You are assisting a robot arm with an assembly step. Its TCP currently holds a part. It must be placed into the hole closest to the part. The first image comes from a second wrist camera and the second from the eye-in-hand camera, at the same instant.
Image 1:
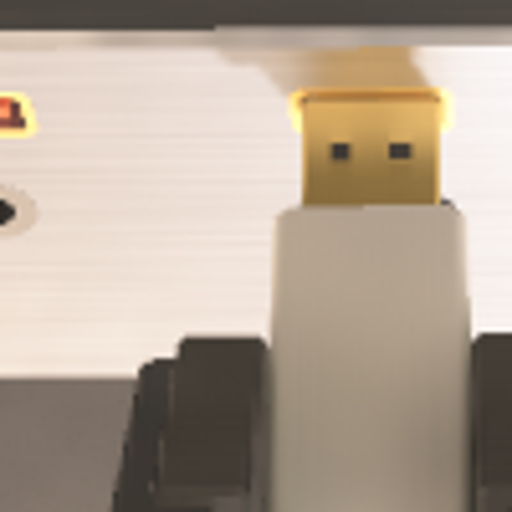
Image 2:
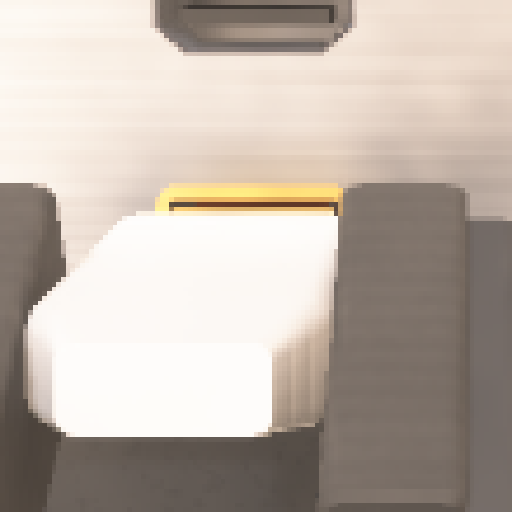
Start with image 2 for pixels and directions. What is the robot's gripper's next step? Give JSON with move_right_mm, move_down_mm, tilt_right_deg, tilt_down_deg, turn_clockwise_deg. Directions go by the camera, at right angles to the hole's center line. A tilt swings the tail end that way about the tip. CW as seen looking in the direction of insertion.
{"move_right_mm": 0.0, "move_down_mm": -0.2, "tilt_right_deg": 0, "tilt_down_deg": 0, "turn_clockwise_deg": 0}
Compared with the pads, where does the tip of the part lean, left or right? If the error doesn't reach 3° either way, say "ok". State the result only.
ok
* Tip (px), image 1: (371, 111)
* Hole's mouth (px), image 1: (371, 111)
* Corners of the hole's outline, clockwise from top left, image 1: (299, 95), (442, 94), (442, 127), (302, 128)
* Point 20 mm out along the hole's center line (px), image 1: (371, 306)
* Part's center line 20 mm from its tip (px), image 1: (370, 306)
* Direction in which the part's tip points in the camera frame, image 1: [-0.01, -0.90, 0.43]
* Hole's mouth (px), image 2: (253, 232)
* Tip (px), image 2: (253, 236)
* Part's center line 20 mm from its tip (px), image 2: (222, 288)
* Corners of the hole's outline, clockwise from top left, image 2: (169, 198), (338, 198), (338, 267), (169, 267)
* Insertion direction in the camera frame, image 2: [0.00, -0.01, 1.00]
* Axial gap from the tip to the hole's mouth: 0 mm
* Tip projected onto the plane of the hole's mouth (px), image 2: (253, 236)
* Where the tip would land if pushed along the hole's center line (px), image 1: (371, 109)
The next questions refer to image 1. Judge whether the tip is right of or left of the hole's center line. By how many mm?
0 mm
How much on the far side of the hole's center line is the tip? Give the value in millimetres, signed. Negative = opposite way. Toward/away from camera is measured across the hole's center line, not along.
0
